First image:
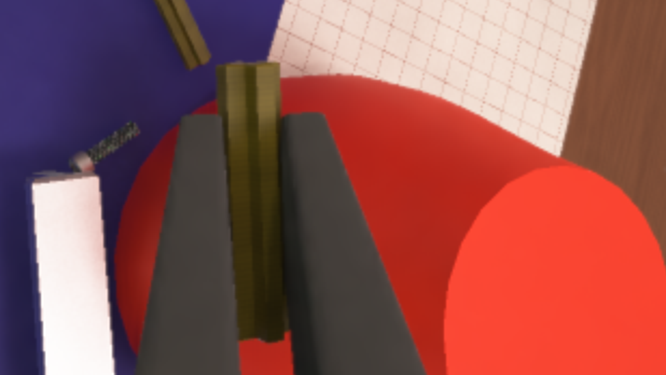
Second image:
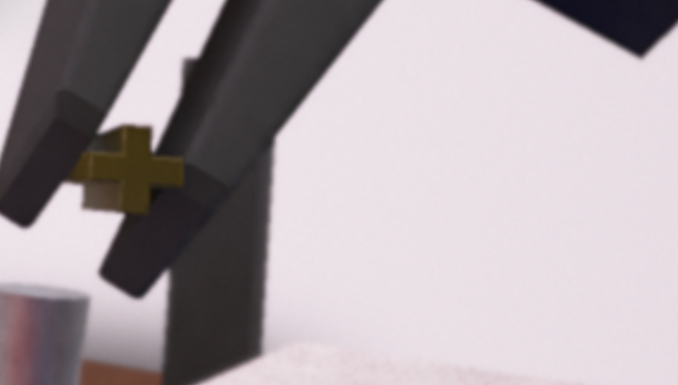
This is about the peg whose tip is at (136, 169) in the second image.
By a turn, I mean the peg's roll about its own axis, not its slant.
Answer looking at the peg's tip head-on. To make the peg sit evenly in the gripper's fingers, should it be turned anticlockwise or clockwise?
clockwise

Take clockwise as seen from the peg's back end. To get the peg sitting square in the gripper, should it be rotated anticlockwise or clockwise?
anticlockwise
